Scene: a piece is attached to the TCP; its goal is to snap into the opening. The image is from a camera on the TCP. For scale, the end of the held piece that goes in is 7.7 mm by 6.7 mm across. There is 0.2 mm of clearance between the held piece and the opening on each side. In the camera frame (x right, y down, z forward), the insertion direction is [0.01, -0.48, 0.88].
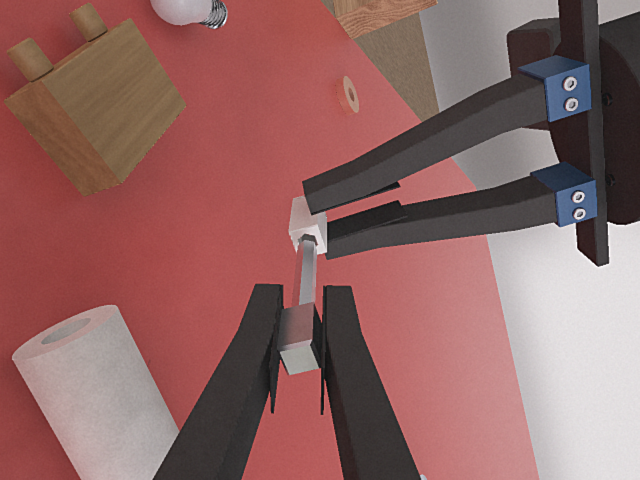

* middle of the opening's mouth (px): (307, 242)
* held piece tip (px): (307, 248)
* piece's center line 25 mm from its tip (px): (304, 283)
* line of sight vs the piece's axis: 30°
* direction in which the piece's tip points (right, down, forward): [0.01, -0.48, 0.88]
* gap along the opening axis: 4 mm
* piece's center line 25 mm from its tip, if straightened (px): (305, 284)
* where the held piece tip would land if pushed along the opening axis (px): (307, 242)
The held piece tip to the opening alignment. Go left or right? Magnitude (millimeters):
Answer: 0 mm
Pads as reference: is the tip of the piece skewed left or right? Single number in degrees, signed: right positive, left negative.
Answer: 0
